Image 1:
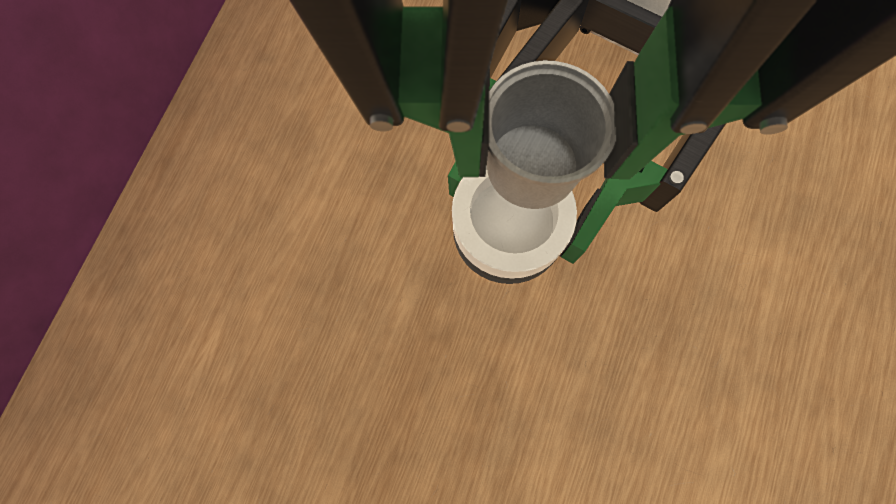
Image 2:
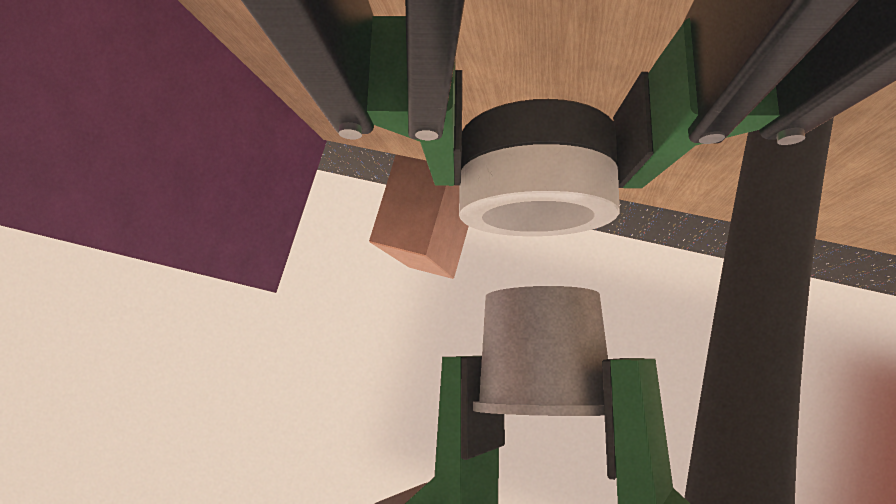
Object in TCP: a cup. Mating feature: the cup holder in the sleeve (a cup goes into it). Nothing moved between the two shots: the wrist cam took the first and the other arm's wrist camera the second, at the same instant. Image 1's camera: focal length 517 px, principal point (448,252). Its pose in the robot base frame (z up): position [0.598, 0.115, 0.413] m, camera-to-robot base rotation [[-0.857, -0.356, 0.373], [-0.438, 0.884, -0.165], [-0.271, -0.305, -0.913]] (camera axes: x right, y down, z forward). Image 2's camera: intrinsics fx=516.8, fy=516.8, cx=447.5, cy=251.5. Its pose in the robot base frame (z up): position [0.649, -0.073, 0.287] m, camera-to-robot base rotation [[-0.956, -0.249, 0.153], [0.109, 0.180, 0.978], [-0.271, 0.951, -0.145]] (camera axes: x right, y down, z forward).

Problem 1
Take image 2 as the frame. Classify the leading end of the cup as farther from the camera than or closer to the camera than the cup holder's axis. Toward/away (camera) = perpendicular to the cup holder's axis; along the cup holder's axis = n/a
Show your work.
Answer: Image 2: leading end at (541,296), cup holder at (537,217)
Image 1: leading end at (532,165), cup holder at (514,210)
Let g be the gap along the axis, d the offset away from image 2's camera, and s the offset to the right in image 2
s ≈ 0.8 mm
In image 2 it looks 19.2 mm out along the axis: 0.96 g + 0.27 d = 19.2
In image 1 it looks 14.3 mm out along the axis: 0.32 g - 0.94 d - 0.08 s = 14.3
Solving: g = 22.2 mm, d = -7.7 mm
Final answer: closer
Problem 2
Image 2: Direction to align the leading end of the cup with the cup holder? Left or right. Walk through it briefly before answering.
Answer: Leading end at (541,296), cup holder at (537,217)
Gap along the axis ≈ 22.2 mm
Pushed straight in, it lands at (540,209)
Its miss has a component of 3.1 px right
Scale that way ≈ 3.88 px/mm
Offset = 3.1 / 3.88 = 0.8 mm
Final answer: left
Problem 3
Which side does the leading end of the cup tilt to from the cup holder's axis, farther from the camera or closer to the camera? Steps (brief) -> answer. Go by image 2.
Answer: If it were straight, the cup would be seen about 83° from end-on
It's seen about 81° from end-on
Its tail end leans 83 - 81 = 2° closer to the camera, so its leading end points farther from the camera
Final answer: farther
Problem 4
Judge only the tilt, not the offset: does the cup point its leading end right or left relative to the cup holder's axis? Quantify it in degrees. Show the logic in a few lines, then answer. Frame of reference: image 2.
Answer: Leading end at (541,296)
20 mm back along its center line: (544,380)
If it were straight, that would be at (542,379)
The difference has a component of 1.6 px right
At about 4.3 px/mm, that's 1.6 / 4.3 = 0.4 mm
Its tail end leans asin(0.4 / 20) = 1° that way, so its leading end points left
Final answer: 1 degree left
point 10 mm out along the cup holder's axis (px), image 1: (517,200)
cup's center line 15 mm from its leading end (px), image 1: (541,142)
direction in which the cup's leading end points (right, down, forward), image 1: [0.00, 0.26, 0.97]
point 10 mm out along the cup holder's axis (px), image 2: (537,254)
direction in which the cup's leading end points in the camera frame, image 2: [0.01, -0.97, 0.25]
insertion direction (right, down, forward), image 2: [0.02, -0.98, 0.21]
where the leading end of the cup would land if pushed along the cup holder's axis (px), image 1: (524,191)
